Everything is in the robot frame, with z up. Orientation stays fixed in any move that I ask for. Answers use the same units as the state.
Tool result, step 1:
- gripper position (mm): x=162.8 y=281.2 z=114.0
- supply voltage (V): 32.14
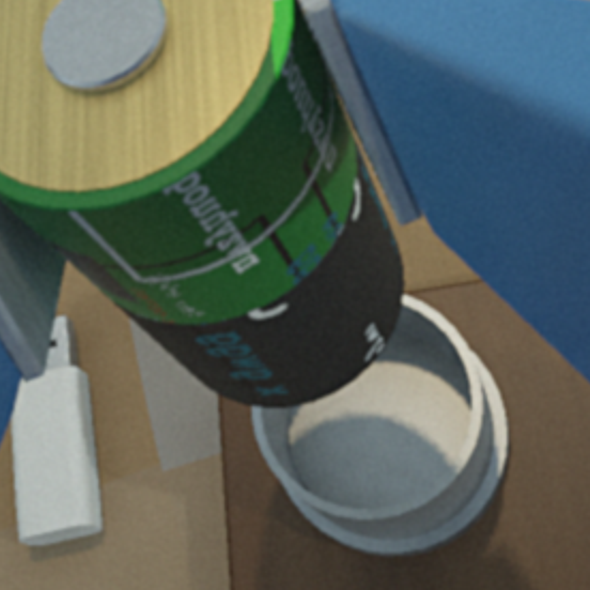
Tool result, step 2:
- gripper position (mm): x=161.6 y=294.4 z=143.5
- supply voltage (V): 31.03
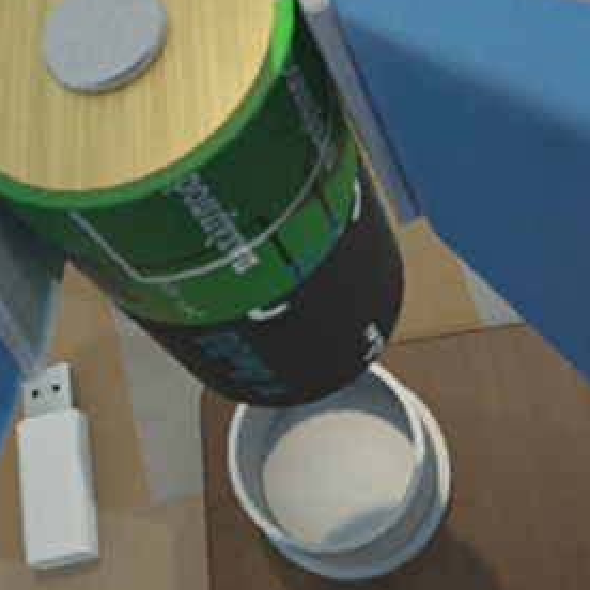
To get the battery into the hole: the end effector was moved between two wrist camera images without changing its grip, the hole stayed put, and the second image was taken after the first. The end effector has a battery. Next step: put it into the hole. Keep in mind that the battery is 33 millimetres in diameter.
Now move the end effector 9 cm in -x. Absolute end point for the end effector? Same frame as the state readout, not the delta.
x=71.6 y=294.4 z=143.5
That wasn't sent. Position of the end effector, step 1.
x=162.8 y=281.2 z=114.0
